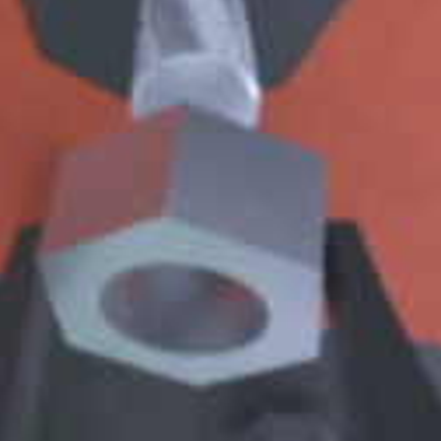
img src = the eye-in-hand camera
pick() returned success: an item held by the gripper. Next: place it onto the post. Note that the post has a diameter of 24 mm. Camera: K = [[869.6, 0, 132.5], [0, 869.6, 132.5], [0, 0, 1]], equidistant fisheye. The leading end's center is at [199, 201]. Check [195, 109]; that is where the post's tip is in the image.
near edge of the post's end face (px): [193, 56]
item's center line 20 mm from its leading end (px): [183, 310]
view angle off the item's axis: 51.4°
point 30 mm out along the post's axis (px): [199, 206]
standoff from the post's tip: 28.7 mm
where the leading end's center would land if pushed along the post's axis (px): [195, 109]
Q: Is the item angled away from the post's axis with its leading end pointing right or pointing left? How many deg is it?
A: right, 7.8°
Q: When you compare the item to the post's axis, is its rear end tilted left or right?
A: left
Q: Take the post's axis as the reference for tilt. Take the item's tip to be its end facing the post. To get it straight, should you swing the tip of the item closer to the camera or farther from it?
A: farther
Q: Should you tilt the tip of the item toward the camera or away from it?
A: away
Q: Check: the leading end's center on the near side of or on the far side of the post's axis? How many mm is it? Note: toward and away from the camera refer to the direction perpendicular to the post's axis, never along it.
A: near side, 0.1 mm
